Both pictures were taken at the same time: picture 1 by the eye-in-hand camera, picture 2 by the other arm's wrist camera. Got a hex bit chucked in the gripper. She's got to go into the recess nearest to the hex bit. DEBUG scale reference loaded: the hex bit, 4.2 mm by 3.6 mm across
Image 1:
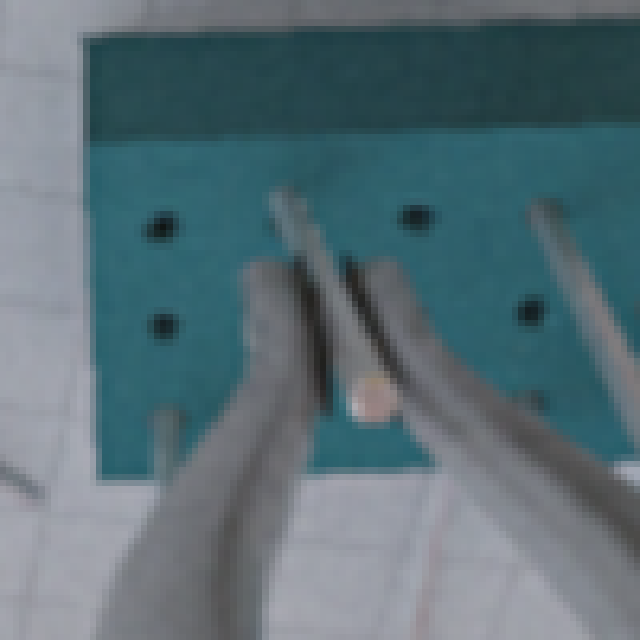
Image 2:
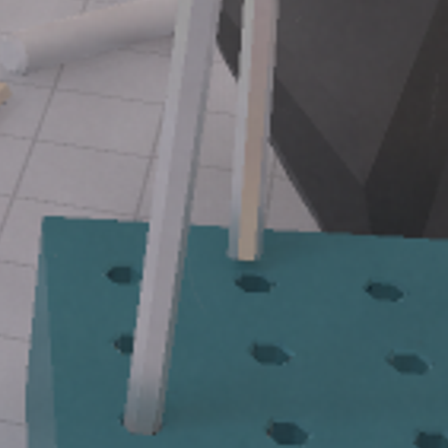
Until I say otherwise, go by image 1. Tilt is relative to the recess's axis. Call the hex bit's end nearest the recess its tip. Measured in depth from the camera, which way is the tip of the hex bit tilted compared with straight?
Away from the camera
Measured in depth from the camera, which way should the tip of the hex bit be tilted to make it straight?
Toward the camera
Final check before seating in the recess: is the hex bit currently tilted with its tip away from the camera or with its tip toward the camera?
It is tilted with its tip 20° away from the camera.
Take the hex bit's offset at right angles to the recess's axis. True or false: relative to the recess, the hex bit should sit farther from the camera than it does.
True
